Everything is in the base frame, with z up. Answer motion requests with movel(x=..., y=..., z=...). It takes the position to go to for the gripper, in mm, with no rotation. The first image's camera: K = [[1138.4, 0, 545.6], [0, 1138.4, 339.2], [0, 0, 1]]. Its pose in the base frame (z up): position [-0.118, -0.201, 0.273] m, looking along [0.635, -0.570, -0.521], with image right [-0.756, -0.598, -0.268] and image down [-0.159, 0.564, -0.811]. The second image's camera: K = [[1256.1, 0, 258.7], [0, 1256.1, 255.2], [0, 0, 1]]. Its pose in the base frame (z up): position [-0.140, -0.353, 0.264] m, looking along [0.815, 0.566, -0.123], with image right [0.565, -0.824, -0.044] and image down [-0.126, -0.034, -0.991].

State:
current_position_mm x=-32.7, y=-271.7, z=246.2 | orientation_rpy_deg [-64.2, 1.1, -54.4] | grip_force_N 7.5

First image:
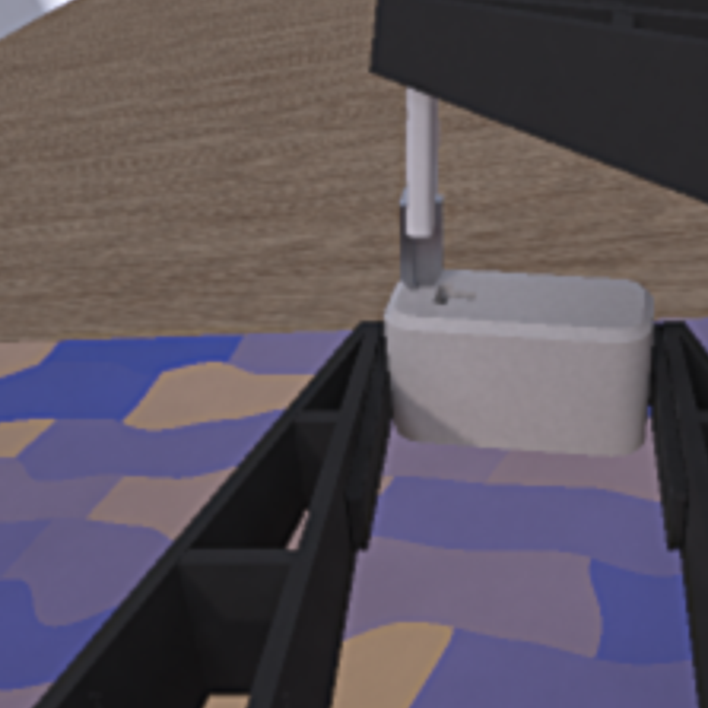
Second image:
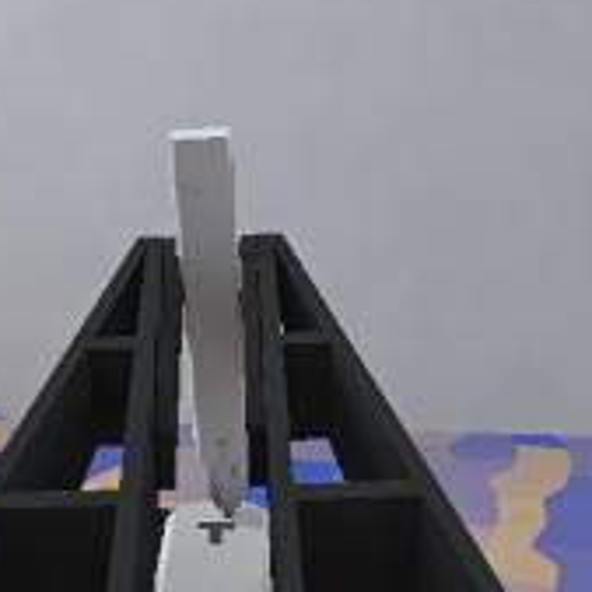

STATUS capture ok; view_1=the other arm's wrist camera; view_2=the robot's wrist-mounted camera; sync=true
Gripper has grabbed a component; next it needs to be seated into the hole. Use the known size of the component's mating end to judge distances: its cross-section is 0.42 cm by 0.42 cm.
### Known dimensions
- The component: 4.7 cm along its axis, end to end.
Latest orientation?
[-64.2, 1.1, -54.4]
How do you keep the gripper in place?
movel(x=-32.7, y=-271.7, z=246.2)
